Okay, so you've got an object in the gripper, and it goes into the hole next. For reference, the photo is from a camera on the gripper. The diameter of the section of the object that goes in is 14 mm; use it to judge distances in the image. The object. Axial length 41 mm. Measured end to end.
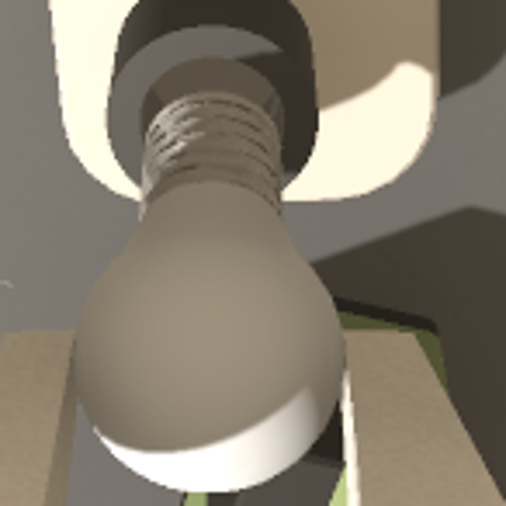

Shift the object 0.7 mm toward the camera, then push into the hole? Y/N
No. Swing the object's back end 12° toward the camera, pivoting on its leading end. Then make that move, and push it straight in.
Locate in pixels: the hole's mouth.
[212, 122]
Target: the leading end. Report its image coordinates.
[212, 140]
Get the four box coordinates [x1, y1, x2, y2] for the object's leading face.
[146, 89, 278, 189]
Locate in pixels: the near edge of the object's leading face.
[214, 89]
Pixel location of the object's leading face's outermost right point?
[279, 142]
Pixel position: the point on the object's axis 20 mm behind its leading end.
[210, 282]
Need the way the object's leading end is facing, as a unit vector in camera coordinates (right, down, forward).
[0.00, -0.75, 0.67]
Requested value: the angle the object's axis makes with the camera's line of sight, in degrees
41°
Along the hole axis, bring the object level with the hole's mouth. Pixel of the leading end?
[213, 129]
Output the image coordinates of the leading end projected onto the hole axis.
[211, 134]
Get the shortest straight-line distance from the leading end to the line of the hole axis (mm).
0.7 mm
